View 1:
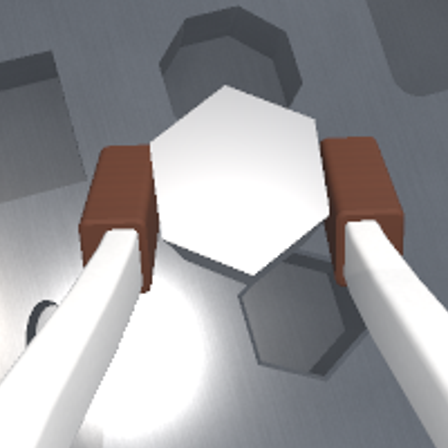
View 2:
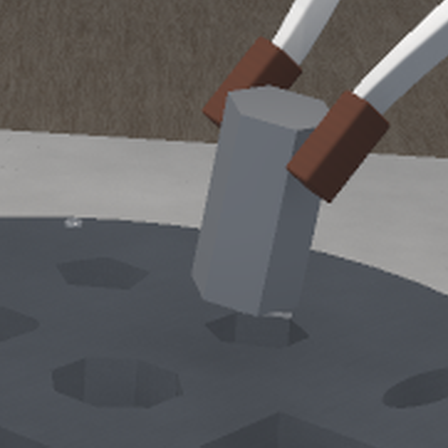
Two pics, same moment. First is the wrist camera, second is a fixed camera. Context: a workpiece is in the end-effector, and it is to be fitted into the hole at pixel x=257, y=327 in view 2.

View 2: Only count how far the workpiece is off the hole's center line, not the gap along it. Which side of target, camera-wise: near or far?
Near.

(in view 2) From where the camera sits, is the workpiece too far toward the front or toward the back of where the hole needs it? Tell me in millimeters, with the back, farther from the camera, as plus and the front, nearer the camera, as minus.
-24.5 mm

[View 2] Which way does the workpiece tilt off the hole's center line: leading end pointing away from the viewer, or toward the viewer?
Away

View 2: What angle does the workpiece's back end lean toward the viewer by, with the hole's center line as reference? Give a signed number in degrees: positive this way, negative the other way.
5

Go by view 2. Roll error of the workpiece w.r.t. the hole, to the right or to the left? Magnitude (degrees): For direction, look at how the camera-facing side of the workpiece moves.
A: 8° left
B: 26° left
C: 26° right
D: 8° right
A

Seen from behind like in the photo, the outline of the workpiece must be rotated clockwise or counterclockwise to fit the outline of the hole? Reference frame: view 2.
counterclockwise

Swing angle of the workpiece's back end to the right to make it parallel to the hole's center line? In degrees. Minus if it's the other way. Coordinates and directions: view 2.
-7

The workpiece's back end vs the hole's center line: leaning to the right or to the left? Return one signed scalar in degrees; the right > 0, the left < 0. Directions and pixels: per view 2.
7

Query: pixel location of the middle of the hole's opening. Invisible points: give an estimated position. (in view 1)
(305, 312)

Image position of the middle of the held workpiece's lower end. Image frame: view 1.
(240, 216)

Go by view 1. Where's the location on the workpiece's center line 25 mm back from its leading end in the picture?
(239, 200)

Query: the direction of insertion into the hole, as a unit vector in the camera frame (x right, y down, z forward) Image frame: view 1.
[-0.11, 0.22, 0.97]

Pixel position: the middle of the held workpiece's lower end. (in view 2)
(244, 290)

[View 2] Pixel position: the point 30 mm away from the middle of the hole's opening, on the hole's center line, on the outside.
(266, 219)

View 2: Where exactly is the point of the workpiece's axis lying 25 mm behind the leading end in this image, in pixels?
(263, 200)

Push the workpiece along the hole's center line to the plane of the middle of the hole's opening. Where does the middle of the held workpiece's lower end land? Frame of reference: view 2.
(238, 359)

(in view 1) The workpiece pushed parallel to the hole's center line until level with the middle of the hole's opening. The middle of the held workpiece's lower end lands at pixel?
(229, 229)

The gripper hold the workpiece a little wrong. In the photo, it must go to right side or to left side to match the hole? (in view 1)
Right side

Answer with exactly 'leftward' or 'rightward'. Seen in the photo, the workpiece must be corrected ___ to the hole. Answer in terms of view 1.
rightward
